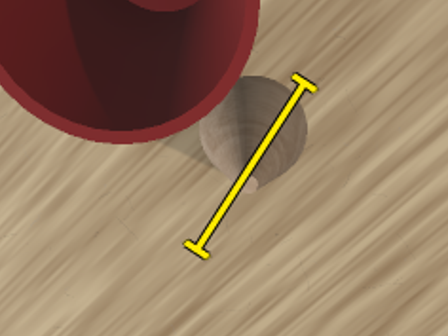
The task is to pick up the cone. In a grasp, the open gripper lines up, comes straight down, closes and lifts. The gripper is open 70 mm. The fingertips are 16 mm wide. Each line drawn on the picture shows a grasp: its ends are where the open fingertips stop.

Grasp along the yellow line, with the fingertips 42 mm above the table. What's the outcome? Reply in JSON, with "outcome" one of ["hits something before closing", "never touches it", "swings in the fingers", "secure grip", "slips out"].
{"outcome": "secure grip"}
